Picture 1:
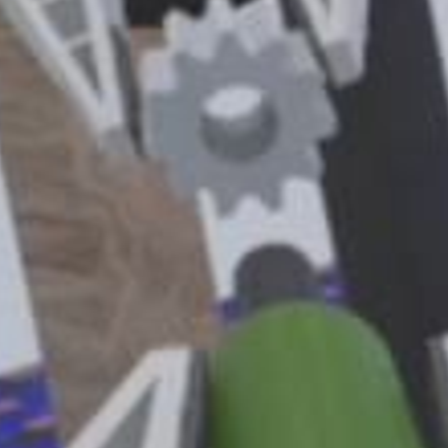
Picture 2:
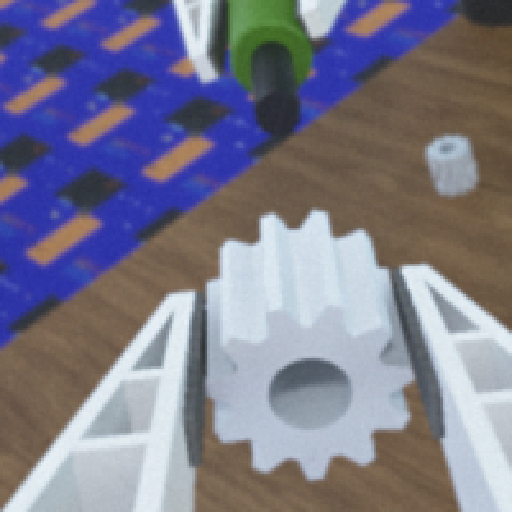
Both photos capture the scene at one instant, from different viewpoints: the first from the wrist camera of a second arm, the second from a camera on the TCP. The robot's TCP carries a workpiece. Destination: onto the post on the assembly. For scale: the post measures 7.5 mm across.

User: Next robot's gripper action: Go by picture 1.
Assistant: It's lined up and straight, so slide it straight on.
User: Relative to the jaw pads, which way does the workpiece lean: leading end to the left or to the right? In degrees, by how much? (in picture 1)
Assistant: 0 degrees
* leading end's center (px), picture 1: x=238, y=125
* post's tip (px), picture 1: x=274, y=283
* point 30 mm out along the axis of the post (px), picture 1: x=252, y=188
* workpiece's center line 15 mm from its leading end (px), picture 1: x=231, y=95
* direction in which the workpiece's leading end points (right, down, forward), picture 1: [0.09, 0.29, -0.95]
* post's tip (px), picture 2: x=277, y=114
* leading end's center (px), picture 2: x=298, y=292
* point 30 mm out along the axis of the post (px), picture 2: x=287, y=193
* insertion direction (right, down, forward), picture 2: [-0.04, -0.42, 0.90]
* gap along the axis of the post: 0.0573 m
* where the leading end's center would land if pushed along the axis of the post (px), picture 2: x=278, y=116
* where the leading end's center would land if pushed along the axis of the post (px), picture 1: x=276, y=288
